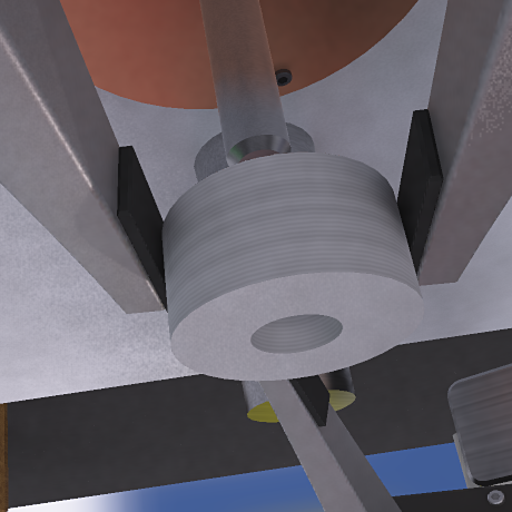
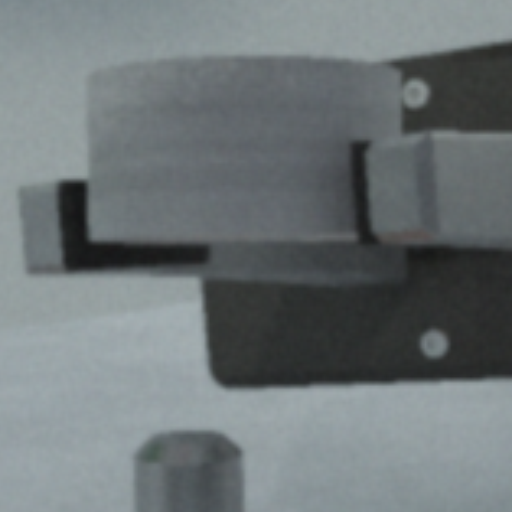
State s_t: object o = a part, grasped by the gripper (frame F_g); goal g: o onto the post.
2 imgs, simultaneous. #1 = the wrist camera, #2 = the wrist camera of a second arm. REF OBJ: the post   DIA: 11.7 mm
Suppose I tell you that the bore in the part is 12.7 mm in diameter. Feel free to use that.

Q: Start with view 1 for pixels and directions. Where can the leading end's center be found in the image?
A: (278, 226)
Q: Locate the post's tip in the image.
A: (260, 163)
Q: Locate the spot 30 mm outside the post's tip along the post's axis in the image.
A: (290, 318)
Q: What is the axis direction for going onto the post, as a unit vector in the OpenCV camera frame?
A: [-0.14, -0.91, 0.40]
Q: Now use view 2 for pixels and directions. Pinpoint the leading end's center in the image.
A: (245, 239)
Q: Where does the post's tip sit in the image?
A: (187, 436)
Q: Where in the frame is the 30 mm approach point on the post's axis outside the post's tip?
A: (180, 148)
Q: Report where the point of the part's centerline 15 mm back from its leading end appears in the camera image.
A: (244, 102)
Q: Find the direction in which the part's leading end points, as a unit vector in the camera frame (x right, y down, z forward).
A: [0.01, 1.00, 0.06]
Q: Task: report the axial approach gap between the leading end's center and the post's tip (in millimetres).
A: 20 mm
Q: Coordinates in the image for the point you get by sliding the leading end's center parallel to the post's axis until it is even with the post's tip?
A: (249, 418)
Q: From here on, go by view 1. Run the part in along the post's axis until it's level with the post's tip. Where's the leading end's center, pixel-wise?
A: (256, 118)
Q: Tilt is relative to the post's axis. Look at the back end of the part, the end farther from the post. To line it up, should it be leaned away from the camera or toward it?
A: Away
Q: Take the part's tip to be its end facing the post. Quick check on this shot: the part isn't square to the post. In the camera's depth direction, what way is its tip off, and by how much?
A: Away from the camera, 3°
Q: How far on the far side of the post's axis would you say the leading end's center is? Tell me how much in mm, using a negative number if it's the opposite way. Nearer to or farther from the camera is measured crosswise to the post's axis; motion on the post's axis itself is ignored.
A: -13
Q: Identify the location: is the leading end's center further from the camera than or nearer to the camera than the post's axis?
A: Nearer
